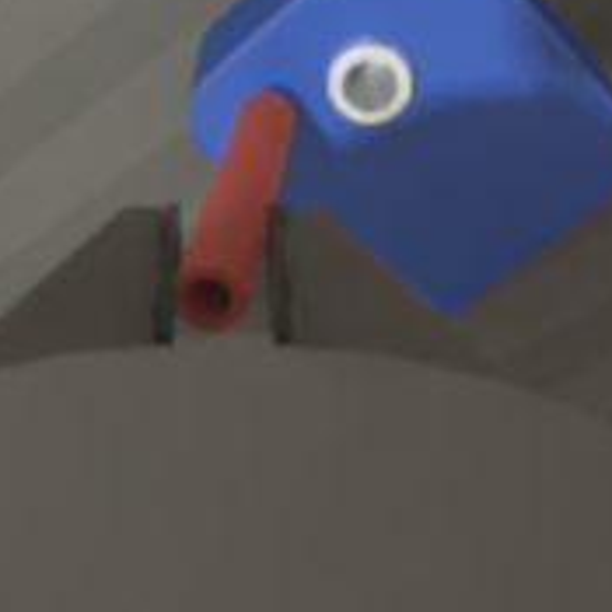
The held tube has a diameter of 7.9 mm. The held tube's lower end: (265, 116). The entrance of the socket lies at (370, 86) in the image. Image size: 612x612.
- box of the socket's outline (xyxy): [341, 59, 399, 113]
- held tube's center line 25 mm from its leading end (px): (242, 189)
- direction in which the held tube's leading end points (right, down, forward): [0.14, -0.45, 0.88]
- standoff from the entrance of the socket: 0.25 cm
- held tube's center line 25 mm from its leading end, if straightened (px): (259, 199)
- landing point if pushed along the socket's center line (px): (265, 109)
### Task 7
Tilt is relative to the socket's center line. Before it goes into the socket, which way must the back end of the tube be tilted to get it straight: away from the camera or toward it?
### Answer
The back end must be tilted 3° away from the camera.
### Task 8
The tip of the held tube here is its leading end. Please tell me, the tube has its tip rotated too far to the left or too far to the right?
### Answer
Too far to the right.
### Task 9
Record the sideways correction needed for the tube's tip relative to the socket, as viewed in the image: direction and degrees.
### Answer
Left, 5°
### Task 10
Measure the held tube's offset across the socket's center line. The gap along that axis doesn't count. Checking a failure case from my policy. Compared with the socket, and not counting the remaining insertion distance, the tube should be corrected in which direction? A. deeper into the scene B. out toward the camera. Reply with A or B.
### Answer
B
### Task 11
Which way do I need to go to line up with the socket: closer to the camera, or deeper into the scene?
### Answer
Closer to the camera.
